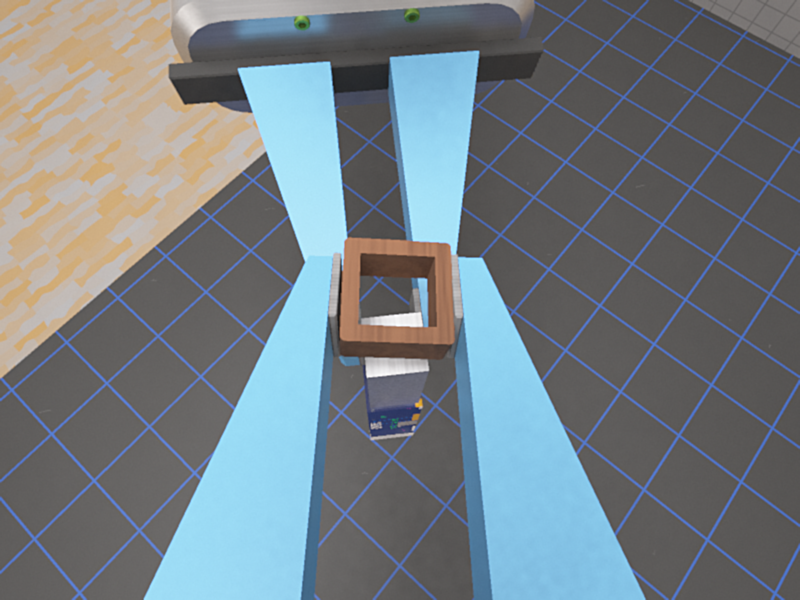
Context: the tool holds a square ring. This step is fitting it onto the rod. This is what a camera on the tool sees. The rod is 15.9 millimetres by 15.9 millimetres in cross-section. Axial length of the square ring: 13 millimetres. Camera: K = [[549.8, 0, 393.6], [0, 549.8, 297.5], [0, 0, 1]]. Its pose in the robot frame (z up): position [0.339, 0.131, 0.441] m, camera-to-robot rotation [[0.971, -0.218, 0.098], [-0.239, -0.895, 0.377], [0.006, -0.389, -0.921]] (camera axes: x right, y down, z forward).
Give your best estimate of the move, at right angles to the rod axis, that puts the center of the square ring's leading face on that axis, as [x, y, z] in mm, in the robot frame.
[-0.8, -5.9, -0.1]
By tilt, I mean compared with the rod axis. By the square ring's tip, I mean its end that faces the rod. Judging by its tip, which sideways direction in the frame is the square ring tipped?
Left
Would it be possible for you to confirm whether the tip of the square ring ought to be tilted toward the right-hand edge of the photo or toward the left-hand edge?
It ought to be tilted toward the right-hand edge.
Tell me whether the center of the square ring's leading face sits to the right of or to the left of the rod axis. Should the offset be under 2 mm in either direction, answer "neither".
neither
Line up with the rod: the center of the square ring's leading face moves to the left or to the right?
right
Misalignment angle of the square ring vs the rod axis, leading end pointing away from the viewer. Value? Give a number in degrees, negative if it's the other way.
-1
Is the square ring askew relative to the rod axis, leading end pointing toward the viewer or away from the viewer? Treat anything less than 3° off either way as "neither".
neither
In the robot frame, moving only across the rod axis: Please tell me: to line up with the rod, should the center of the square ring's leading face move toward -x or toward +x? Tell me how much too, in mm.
0.8 mm -x
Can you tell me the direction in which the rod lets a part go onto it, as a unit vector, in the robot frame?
[-0.01, 0.03, -1.00]
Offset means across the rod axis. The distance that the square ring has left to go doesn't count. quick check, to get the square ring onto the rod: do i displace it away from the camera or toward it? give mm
toward the camera, 5.8 mm
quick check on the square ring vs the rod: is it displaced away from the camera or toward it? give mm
away from the camera, 5.8 mm
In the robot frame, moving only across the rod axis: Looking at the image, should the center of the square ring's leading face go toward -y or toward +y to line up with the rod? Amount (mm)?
5.9 mm -y
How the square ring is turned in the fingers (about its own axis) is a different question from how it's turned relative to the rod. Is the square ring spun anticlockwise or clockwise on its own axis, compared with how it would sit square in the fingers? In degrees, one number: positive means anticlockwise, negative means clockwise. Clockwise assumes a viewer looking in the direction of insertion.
0
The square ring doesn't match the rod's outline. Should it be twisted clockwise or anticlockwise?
anticlockwise
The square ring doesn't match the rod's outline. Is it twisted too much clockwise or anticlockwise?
clockwise
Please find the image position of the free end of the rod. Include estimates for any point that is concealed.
(394, 344)
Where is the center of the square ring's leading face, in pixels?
(392, 309)
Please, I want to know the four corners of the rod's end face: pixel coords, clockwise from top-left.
(361, 318), (420, 312), (428, 370), (366, 377)
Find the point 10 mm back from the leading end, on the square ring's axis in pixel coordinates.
(396, 293)
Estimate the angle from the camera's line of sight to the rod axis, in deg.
17
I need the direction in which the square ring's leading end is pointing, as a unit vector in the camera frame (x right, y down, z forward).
[-0.10, 0.38, 0.92]
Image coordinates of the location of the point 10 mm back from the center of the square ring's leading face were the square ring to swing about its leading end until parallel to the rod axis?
(393, 294)
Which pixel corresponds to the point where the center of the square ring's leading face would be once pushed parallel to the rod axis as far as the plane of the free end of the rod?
(391, 322)
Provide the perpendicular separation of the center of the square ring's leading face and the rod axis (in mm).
5.9
